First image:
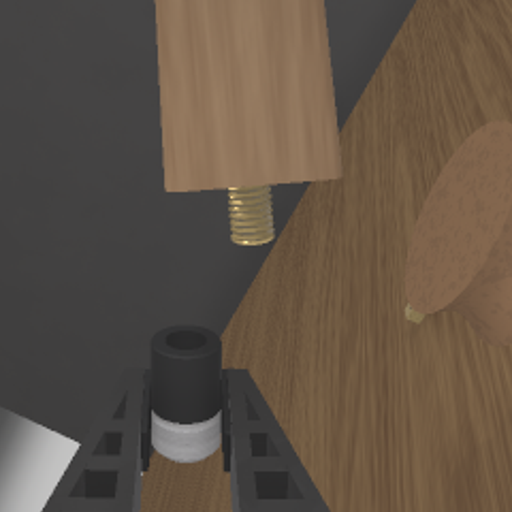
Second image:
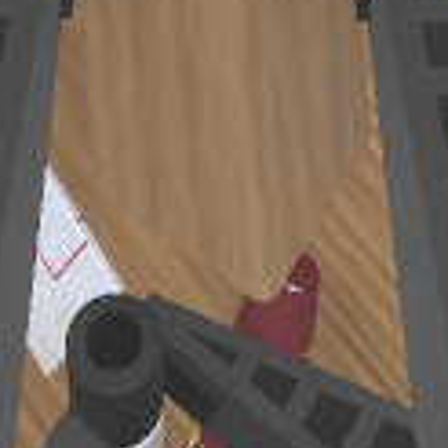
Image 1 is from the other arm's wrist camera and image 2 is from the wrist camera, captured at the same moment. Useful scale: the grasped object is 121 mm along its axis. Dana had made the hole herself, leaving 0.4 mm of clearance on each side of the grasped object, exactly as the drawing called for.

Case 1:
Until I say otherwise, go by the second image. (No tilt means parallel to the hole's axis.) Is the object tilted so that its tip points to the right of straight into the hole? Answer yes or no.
yes
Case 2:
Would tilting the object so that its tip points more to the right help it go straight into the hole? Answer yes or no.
no
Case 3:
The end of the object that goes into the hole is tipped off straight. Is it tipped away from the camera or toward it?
away
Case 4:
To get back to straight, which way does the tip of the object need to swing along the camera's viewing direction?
Toward the camera
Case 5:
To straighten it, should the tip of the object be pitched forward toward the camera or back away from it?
The tip should be pitched forward toward the camera.
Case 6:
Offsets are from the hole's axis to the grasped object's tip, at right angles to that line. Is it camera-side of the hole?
No.
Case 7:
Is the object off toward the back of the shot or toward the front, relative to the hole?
Toward the back
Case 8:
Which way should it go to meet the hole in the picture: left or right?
Left
